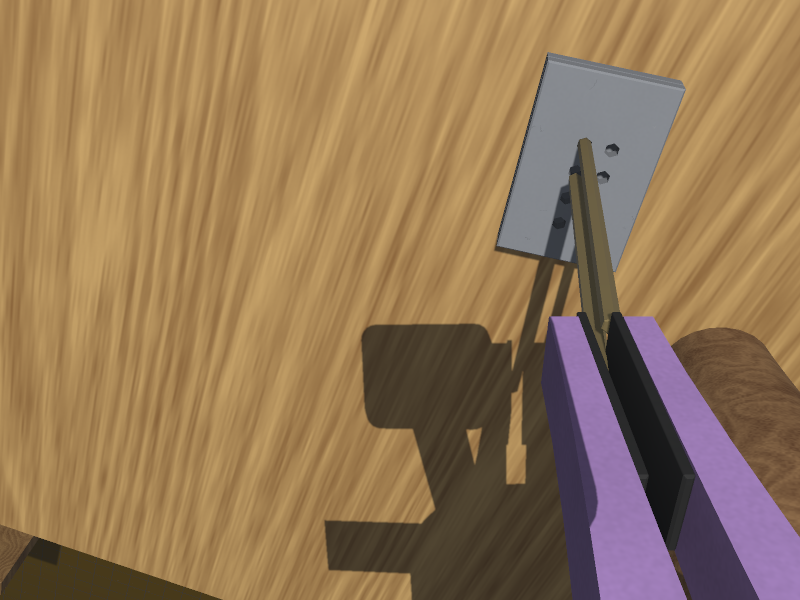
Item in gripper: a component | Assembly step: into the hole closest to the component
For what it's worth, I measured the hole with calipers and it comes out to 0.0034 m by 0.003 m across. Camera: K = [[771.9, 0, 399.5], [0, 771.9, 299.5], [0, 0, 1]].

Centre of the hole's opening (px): [575, 171]
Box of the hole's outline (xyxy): [568, 165, 582, 178]
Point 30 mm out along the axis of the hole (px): [582, 232]
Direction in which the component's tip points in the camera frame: [0.14, -0.54, 0.83]
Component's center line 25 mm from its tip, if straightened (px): [580, 231]
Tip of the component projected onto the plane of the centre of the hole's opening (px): [573, 163]
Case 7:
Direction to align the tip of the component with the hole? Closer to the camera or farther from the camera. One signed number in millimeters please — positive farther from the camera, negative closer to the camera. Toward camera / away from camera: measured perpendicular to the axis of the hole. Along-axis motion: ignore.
+2
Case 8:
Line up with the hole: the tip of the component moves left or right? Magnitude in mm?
0 mm
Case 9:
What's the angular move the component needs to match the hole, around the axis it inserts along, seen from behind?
10 degrees clockwise
